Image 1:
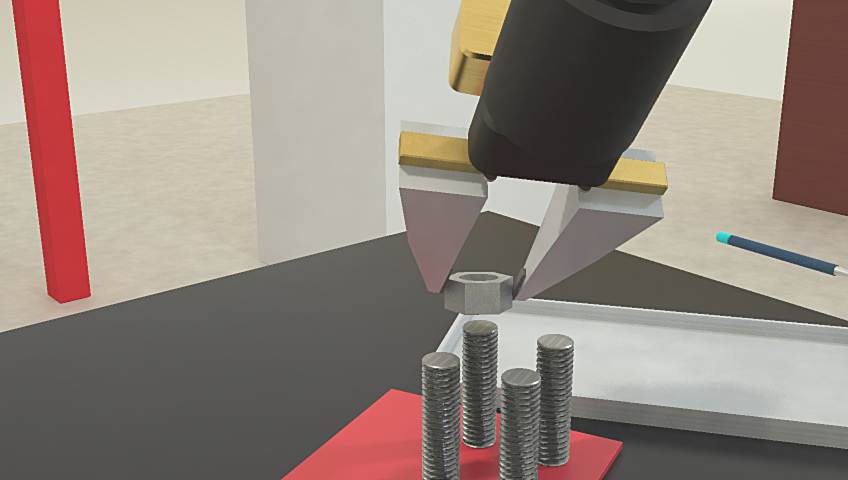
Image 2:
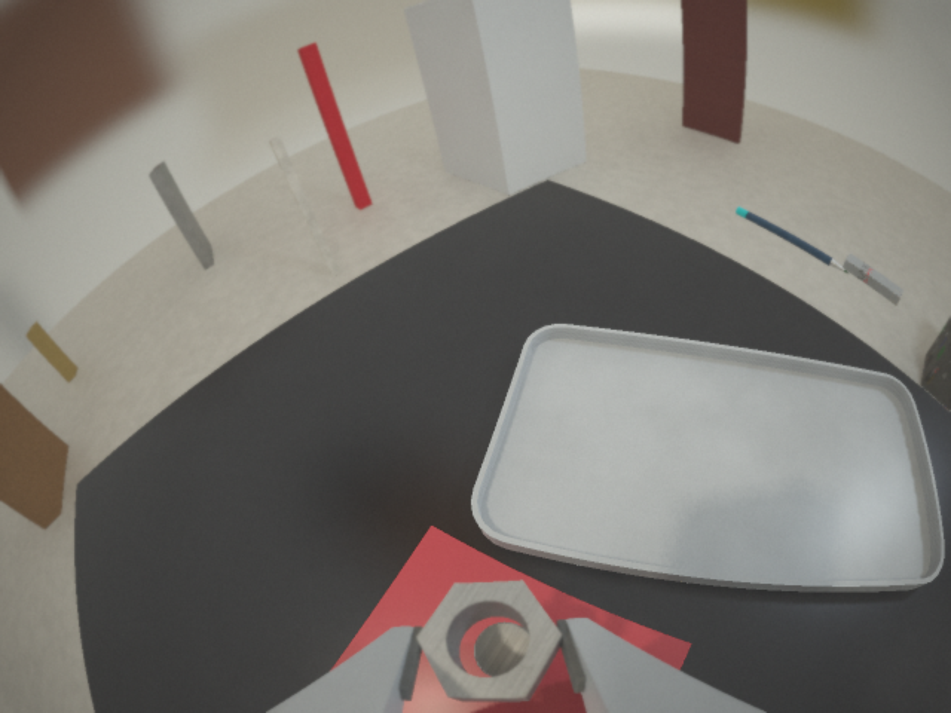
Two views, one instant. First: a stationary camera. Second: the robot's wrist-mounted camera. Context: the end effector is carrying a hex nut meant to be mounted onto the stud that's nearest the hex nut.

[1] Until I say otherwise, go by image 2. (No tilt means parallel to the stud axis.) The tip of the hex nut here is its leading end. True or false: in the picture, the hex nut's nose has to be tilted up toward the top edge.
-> True

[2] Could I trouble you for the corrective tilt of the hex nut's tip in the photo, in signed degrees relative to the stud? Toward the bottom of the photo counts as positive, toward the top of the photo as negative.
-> -9°

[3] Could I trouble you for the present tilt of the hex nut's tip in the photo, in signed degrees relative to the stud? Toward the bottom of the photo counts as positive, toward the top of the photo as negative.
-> +9°

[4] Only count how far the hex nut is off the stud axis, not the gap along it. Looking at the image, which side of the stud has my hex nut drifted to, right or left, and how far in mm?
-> Left, 0.9 mm

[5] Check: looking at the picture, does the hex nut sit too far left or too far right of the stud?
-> Too far left
